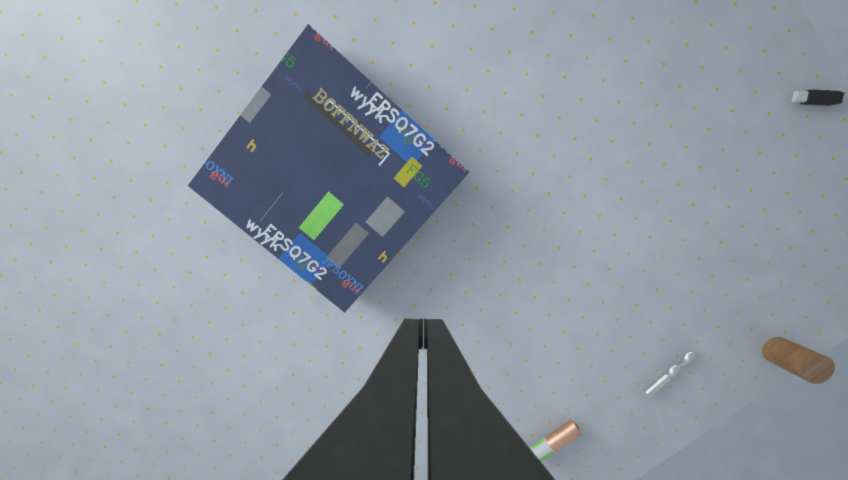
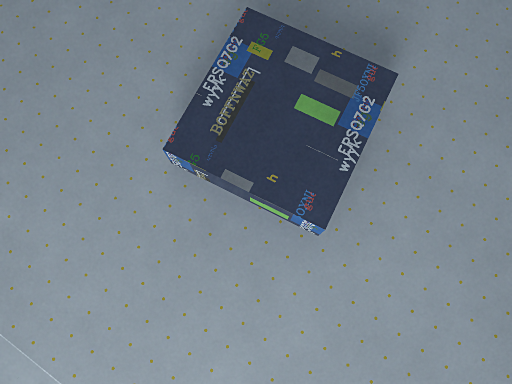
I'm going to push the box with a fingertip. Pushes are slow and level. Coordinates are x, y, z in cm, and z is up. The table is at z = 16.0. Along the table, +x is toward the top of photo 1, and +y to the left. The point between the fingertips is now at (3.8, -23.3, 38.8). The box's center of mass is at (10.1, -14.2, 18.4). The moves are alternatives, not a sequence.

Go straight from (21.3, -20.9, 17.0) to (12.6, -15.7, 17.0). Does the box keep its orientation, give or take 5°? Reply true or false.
true

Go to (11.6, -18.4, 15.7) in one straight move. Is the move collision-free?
No

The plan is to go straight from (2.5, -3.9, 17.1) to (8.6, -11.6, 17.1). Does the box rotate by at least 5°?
No.

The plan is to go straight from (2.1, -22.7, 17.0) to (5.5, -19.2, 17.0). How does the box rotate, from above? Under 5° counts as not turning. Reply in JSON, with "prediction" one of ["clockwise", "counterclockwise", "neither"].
{"prediction": "neither"}

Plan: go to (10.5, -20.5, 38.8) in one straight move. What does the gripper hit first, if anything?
Nothing

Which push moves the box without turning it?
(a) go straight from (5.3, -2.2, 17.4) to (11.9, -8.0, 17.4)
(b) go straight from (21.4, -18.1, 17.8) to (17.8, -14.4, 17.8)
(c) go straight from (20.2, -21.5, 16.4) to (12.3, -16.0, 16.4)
(c)

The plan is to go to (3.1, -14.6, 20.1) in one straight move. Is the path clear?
No.

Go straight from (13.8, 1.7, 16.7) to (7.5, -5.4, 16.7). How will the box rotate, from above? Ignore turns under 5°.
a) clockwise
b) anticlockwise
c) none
b

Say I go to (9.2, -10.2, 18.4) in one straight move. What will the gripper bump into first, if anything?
The box

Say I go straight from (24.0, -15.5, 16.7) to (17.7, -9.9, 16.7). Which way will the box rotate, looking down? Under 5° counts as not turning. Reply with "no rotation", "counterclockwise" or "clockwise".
counterclockwise
